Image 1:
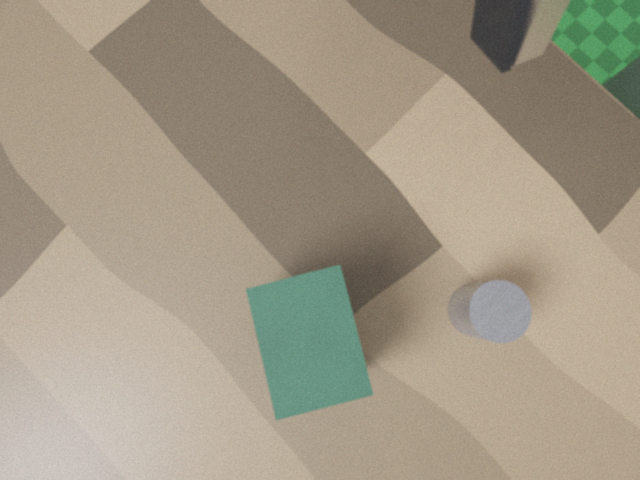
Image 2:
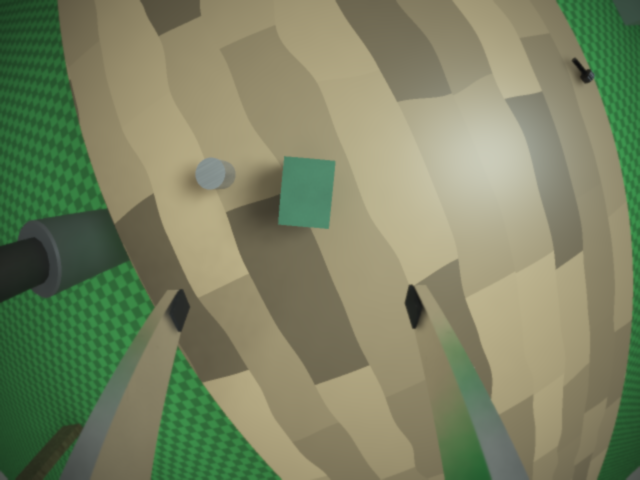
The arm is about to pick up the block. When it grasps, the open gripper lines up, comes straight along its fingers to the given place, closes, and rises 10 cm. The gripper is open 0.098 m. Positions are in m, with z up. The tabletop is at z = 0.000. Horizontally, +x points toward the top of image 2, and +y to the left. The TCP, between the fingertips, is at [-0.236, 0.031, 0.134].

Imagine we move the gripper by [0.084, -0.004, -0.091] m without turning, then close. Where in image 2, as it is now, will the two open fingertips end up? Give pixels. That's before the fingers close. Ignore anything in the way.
[238, 137] and [377, 133]

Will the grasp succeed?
No.

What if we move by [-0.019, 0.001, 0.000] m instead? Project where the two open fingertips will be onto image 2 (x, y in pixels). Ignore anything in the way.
[191, 335] and [400, 332]

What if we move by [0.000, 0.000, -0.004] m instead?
[190, 294] and [403, 290]

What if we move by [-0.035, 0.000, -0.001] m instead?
[198, 362] and [398, 360]

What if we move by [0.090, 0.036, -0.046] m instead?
[158, 122] and [321, 107]

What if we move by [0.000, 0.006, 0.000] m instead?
[175, 297] and [393, 294]

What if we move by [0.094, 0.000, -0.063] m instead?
[222, 116] and [379, 111]

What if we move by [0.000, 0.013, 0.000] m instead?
[163, 296] and [378, 294]

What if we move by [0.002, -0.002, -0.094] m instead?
[238, 251] and [371, 248]
